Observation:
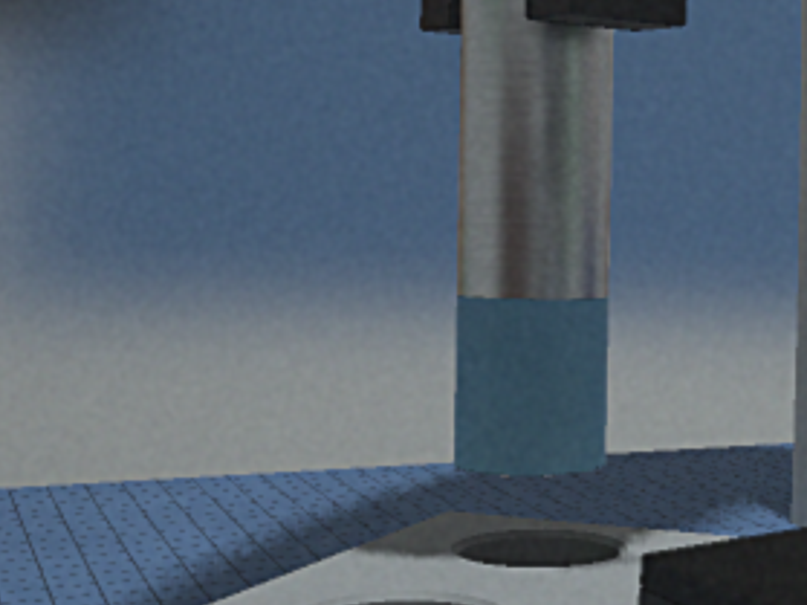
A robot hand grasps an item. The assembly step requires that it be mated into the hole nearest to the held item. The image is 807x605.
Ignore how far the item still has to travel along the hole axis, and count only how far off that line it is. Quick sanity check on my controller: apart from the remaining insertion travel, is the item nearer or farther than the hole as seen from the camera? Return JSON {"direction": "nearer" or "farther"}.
{"direction": "farther"}
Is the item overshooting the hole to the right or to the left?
left
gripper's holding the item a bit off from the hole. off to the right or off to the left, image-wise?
to the left
